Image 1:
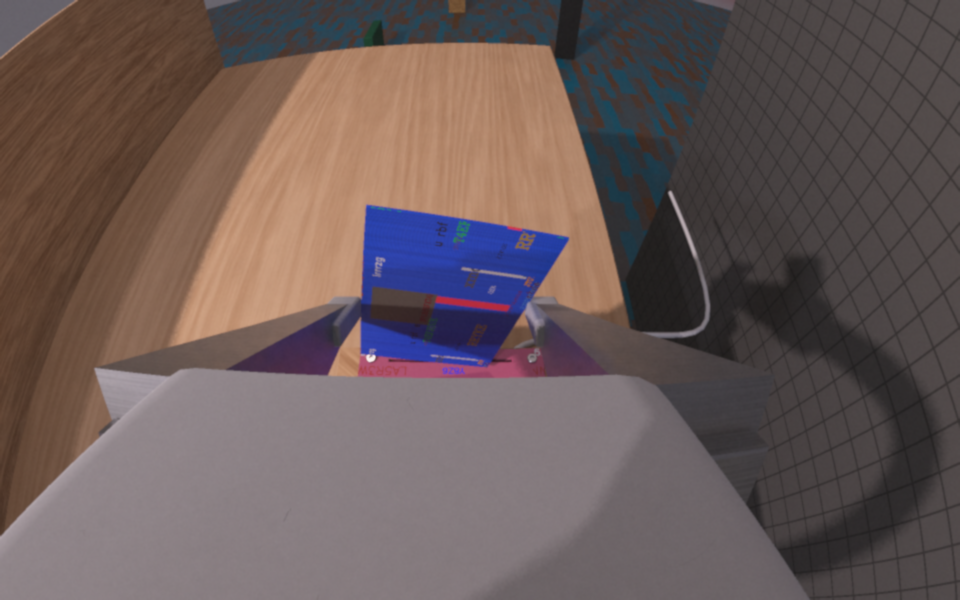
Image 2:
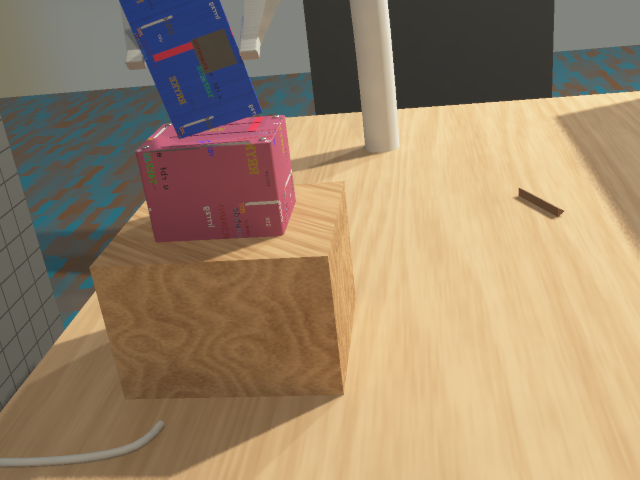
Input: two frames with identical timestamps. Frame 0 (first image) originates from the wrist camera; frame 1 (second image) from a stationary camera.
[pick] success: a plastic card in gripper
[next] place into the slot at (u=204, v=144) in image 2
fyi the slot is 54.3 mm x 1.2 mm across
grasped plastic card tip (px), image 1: (424, 360)
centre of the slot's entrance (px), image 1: (450, 360)
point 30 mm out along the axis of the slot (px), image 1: (447, 326)
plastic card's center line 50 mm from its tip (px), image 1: (445, 296)
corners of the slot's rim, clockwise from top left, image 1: (391, 358), (509, 358), (509, 361), (391, 361)
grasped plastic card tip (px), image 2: (220, 126)
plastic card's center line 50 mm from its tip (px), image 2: (186, 43)
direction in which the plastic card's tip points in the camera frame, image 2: [0.33, 0.87, 0.37]
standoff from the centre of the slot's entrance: 8.9 mm
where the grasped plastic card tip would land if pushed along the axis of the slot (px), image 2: (222, 140)
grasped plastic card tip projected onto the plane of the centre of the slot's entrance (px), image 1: (426, 369)
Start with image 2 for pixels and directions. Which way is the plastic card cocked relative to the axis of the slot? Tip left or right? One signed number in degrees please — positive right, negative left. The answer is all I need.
12
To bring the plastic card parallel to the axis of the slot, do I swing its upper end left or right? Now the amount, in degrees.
right, 12°
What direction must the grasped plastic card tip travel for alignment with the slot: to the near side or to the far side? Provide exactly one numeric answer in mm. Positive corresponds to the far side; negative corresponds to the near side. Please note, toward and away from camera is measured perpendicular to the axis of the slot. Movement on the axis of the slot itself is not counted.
-1.2
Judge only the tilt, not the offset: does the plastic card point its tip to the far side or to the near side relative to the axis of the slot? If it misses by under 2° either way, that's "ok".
near side
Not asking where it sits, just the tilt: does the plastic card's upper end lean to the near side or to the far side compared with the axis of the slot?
far side
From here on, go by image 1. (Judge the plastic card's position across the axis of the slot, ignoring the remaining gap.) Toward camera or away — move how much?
2.4 mm away from the camera.
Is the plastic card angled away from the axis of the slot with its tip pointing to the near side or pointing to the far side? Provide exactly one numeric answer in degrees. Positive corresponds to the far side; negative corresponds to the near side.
3
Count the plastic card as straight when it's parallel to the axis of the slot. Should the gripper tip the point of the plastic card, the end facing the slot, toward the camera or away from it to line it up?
Toward the camera
